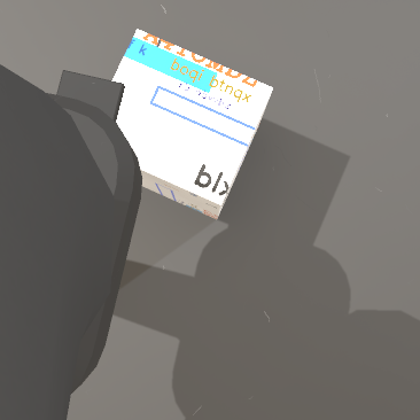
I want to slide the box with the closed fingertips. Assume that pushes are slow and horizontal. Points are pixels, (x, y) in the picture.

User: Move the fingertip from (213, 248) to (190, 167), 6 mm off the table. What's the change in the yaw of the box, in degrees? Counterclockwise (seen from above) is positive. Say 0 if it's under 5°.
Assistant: 11
